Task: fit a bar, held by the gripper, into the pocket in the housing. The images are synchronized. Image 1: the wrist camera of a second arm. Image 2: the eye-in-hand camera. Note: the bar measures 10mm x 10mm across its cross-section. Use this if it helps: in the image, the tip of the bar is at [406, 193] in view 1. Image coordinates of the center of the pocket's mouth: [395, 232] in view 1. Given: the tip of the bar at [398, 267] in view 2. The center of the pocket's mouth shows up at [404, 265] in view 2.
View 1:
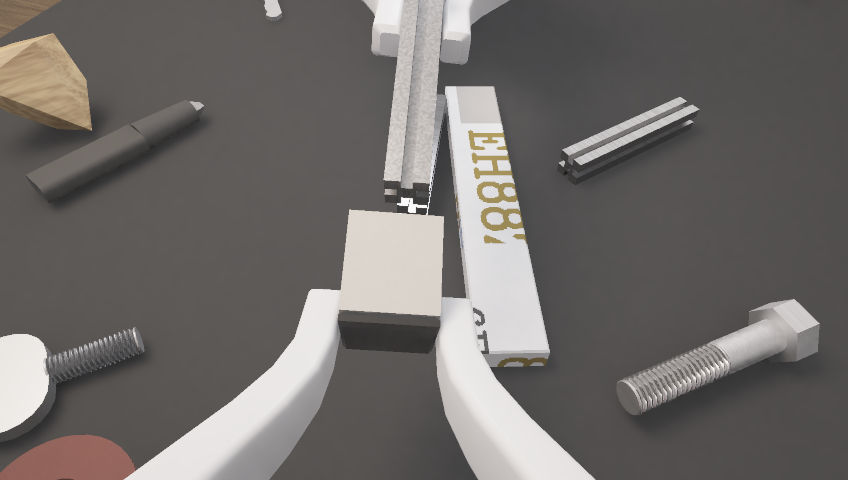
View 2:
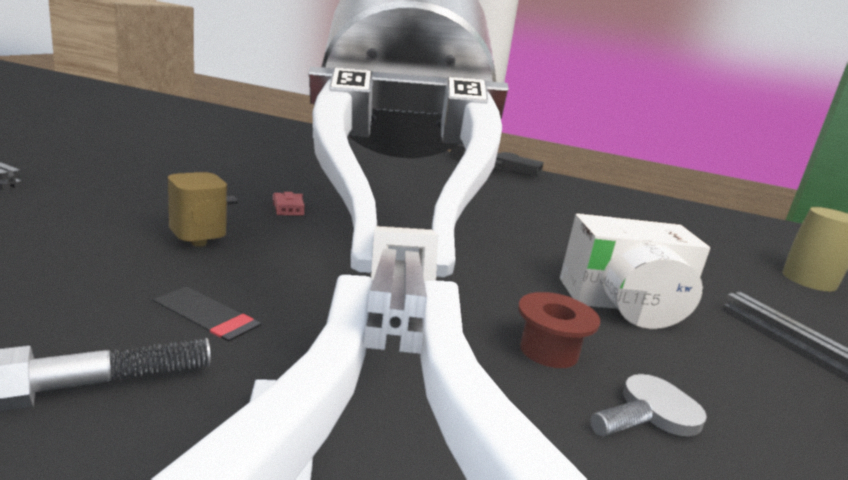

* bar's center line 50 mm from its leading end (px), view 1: [422, 25]
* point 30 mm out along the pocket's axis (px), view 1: [403, 118]
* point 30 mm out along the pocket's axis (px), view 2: [407, 280]
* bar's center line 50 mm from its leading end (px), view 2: [396, 304]
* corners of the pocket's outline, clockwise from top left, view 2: [388, 246], [423, 248], [420, 283], [386, 281]
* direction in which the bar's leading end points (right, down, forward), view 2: [-0.03, -0.10, 0.99]
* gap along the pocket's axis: 10 mm
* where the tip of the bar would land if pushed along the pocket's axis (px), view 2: [398, 263]
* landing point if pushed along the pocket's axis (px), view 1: [404, 232]
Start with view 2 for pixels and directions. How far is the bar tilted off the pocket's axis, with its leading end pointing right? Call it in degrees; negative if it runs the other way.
2
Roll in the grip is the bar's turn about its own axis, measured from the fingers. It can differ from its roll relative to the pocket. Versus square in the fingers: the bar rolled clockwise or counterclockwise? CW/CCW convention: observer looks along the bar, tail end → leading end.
clockwise
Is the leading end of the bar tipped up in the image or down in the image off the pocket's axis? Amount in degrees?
up, 1°
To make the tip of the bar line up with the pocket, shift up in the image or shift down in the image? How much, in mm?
0 mm
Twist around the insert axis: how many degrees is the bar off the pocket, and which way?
3°, clockwise
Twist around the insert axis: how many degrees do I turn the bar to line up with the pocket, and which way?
3°, counterclockwise
